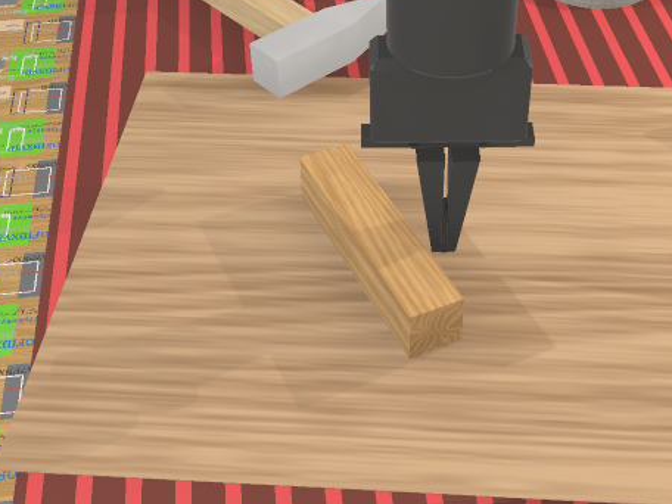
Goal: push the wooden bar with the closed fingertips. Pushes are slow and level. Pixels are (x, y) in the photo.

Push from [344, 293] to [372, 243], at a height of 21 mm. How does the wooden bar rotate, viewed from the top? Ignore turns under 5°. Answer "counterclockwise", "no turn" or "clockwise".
counterclockwise
